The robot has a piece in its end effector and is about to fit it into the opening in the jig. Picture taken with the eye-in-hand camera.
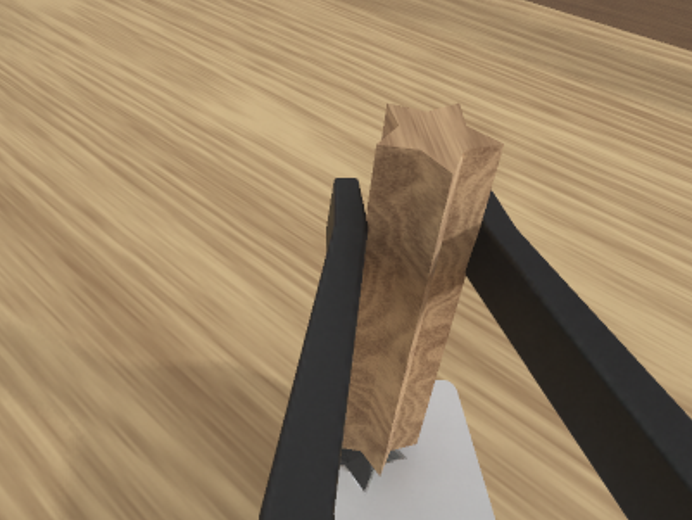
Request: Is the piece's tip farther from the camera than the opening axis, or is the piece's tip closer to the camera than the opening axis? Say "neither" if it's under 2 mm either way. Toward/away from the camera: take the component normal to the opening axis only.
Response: Farther
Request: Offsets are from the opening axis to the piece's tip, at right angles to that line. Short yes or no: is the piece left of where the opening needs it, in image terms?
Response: No
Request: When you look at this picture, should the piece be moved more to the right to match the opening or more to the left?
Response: left
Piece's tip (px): (372, 431)
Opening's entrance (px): (357, 443)
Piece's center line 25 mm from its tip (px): (381, 388)
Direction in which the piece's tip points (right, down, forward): [-0.02, 0.81, 0.58]
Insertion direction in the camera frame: [-0.02, 0.81, 0.58]
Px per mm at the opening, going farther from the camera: 2.8
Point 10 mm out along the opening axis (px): (360, 427)
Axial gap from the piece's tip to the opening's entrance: 4.1 mm
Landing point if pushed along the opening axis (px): (371, 438)
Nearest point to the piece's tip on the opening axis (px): (358, 437)
